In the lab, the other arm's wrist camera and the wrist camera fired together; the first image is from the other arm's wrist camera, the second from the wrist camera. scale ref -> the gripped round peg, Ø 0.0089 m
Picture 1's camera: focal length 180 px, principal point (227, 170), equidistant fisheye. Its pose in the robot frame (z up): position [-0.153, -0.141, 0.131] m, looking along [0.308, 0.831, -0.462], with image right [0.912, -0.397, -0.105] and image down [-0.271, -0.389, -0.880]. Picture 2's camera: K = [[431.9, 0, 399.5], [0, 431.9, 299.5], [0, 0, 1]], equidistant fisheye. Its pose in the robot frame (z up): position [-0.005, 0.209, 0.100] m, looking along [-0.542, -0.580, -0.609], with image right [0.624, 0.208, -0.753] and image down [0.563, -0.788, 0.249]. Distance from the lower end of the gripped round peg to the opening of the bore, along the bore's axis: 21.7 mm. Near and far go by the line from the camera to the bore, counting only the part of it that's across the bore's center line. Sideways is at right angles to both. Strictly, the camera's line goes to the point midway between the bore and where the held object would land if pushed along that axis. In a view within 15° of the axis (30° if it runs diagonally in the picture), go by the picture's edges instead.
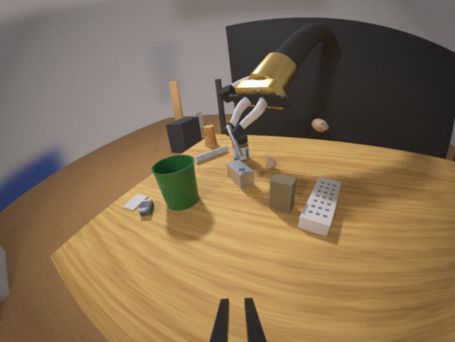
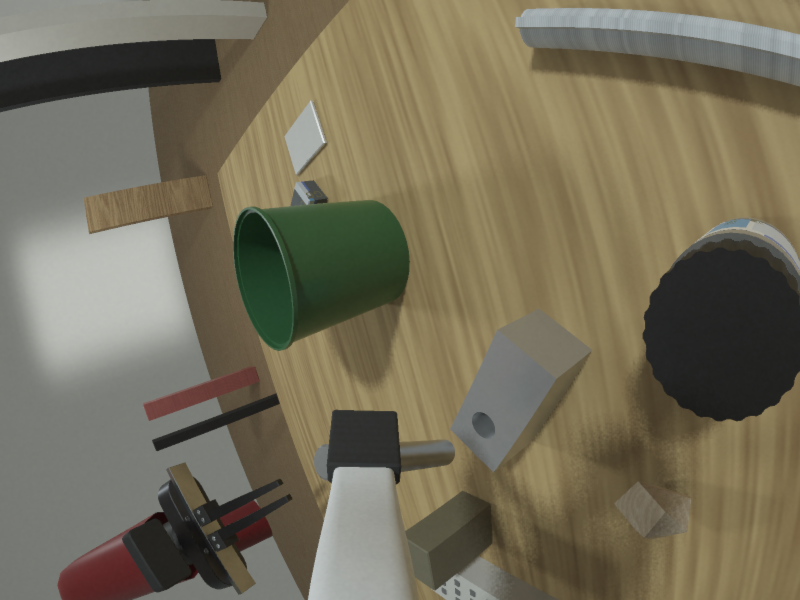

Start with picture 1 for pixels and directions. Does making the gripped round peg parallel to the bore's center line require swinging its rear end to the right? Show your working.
Tip at (240, 156)
50 mm back along its center line: (228, 127)
If it were straight, that would be at (238, 125)
The difference has a component of 9.9 px to the left
At about 0.65 px/mm, that's 9.9 / 0.65 = 15.2 mm
Its rear end leans asin(15.2 / 50) = 18° that way, so its tip points to the right
=> yes
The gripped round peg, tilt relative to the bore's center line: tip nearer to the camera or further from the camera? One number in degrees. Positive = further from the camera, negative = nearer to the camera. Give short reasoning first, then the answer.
If it were straight, the gripped round peg would be seen about 67° from end-on
It's seen about 91° from end-on
Its rear end leans 91 - 67 = 24° further from the camera, so its tip points nearer to the camera
=> -24
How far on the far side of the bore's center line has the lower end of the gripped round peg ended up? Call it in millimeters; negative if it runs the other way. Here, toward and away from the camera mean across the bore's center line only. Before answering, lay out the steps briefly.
Picture 1: tip at (240, 156), bore at (241, 169)
Picture 2: tip at (444, 452), bore at (483, 425)
Let g be the gap along the axis, d the offset away from picture 1's camera, and s the offset to the right in picture 1
s ≈ 0.1 mm
In picture 1 it looks 20.0 mm out along the axis: 0.89 g + 0.46 d = 20.0
In picture 2 it looks 15.6 mm out along the axis: 0.77 g - 0.64 d + 0.09 s = 15.6
Solving: g = 21.6 mm, d = 1.6 mm
=> 1.6
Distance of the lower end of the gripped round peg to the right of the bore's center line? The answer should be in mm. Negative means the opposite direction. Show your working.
Tip at (240, 156), bore at (241, 169)
Gap along the axis ≈ 21.7 mm
Pushed straight in, it lands at (241, 169)
Its miss has a component of 0.0 px to the right
Scale that way ≈ 0.62 px/mm
Offset = 0.0 / 0.62 = 0.0 mm
=> 0.0
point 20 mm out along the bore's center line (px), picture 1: (240, 158)
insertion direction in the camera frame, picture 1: [0.11, 0.88, 0.46]
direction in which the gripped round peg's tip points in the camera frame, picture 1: [0.38, 0.93, 0.03]
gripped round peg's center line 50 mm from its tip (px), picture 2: (334, 461)
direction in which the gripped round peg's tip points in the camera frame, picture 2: [0.62, 0.22, 0.75]
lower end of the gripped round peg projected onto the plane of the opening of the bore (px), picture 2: (486, 424)
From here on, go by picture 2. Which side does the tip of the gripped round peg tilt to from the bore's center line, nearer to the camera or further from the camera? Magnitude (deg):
further, 26 degrees
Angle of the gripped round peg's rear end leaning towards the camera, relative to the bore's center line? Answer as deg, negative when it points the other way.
26
